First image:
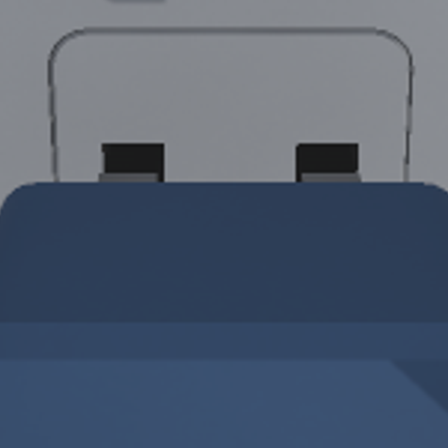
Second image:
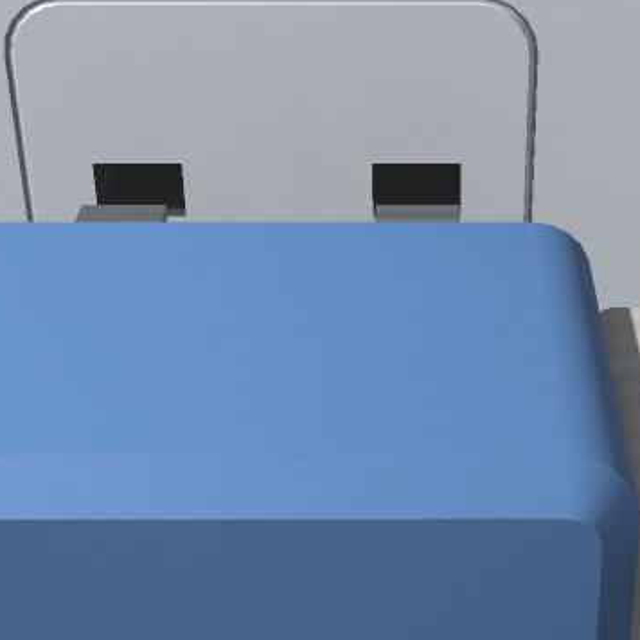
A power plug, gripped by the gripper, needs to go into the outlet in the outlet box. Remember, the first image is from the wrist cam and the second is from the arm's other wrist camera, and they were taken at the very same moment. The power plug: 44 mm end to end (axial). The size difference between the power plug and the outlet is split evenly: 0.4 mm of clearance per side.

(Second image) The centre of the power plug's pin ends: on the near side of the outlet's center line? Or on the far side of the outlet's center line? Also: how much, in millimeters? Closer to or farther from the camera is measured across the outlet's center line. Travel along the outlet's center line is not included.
near side, 0.1 mm
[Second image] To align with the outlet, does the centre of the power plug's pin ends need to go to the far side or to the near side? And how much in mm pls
far side, 0.1 mm
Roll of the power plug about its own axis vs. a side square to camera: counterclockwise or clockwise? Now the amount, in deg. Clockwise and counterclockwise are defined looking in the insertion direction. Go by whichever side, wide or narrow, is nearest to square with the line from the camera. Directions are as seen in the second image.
counterclockwise, 12.2°
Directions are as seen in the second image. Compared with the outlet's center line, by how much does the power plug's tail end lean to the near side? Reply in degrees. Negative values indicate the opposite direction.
0.4
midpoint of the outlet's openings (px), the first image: (230,162)
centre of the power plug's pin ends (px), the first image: (229,186)
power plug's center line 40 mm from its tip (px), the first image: (229,411)
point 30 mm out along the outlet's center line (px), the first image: (230,303)
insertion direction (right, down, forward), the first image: [0.00, -0.35, 0.94]
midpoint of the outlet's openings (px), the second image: (278,190)
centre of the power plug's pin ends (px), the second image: (272,225)
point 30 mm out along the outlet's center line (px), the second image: (235,411)
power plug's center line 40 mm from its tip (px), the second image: (203,586)
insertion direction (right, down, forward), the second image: [0.00, -0.46, 0.89]
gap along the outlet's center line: 5.9 mm
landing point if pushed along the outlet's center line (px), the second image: (279,189)
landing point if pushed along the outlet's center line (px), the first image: (229,163)
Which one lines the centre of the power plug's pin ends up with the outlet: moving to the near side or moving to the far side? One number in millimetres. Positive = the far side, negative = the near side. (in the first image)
-0.1
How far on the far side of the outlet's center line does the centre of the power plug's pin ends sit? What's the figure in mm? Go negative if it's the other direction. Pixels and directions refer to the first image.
0.1
